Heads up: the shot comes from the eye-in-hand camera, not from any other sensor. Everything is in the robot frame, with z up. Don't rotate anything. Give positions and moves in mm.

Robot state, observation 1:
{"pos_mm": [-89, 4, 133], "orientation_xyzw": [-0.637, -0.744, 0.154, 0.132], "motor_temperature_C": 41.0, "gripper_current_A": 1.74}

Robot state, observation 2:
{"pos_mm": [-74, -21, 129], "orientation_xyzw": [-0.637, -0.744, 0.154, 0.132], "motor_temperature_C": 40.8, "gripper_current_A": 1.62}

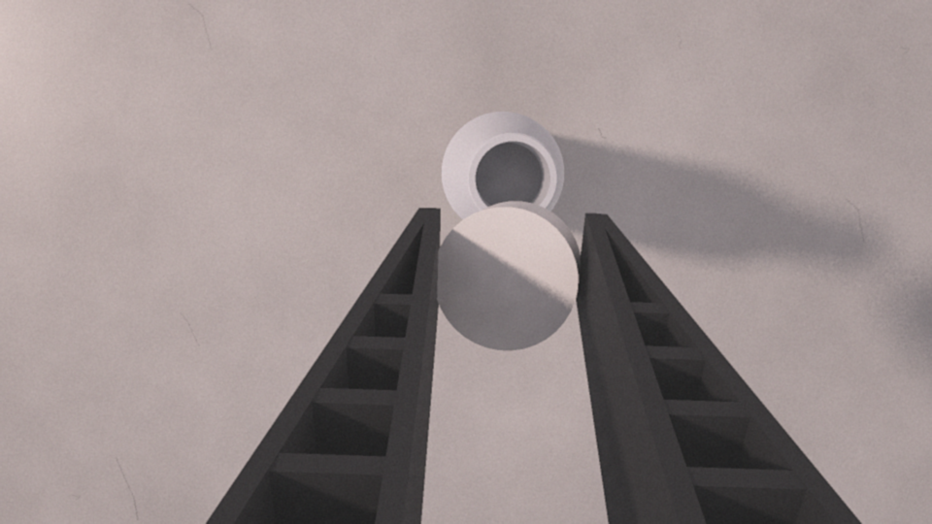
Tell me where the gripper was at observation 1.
[-89, 4, 133]

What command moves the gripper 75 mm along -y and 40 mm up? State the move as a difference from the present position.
[0, -75, 40]
